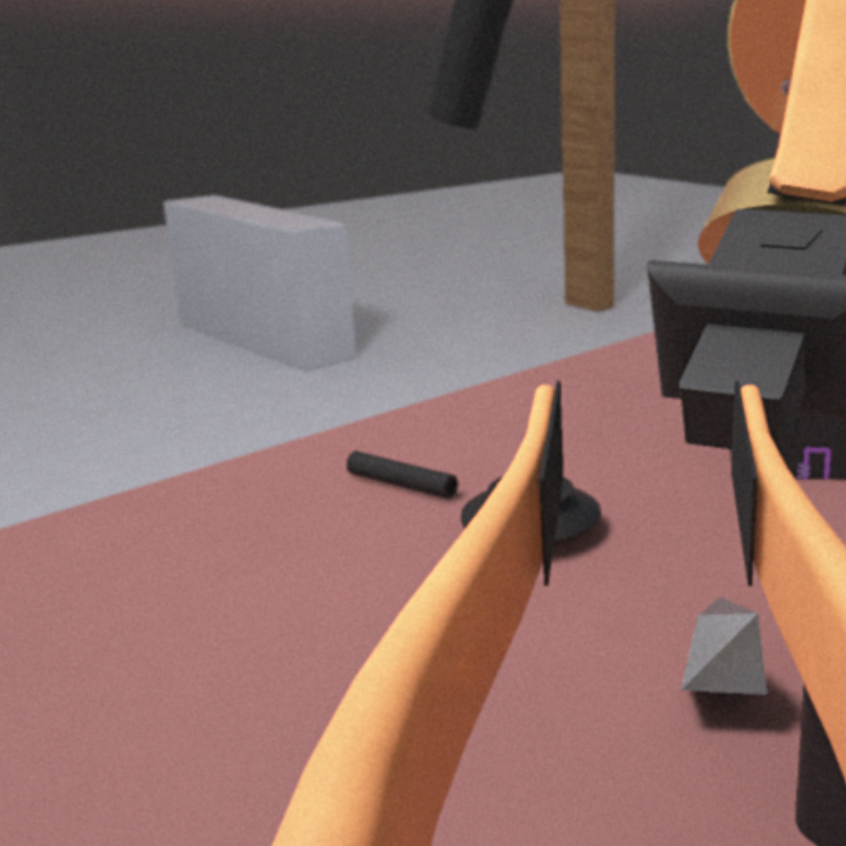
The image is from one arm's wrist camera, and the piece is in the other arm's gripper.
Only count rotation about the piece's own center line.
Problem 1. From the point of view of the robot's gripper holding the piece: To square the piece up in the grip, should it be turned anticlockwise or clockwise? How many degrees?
Anticlockwise, 9 degrees
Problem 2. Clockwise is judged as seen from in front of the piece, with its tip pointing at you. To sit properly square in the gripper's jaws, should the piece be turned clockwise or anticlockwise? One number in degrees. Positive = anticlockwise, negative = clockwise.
-9
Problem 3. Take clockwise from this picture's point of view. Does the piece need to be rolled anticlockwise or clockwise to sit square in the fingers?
Clockwise
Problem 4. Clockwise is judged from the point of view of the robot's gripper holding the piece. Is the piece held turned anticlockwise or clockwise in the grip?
Clockwise
